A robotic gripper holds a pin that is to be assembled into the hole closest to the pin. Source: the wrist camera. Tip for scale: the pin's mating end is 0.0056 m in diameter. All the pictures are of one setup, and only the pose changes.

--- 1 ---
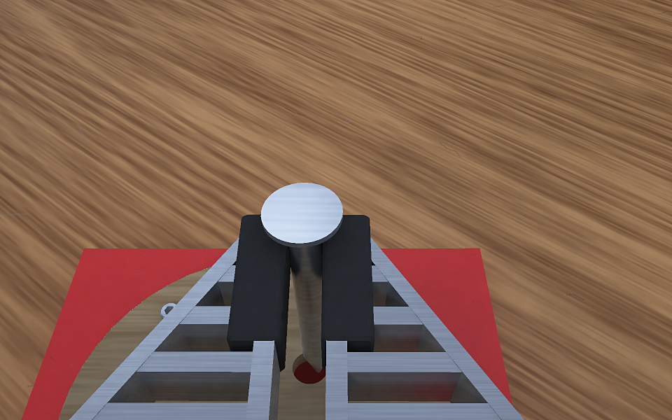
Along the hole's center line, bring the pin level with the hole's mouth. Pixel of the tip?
(318, 371)
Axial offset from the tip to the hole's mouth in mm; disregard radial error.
0 mm

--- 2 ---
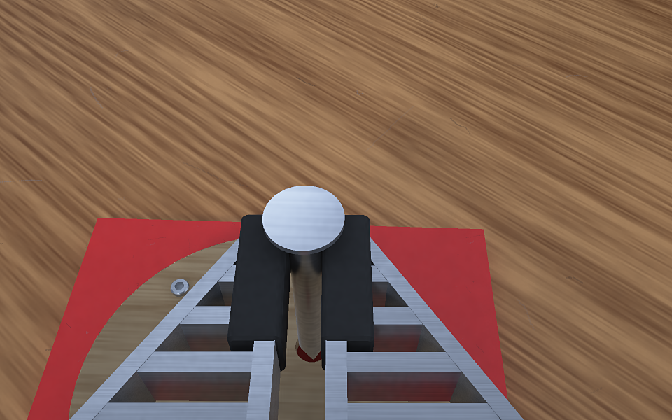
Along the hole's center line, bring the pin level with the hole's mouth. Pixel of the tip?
(313, 362)
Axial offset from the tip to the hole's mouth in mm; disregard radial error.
3 mm
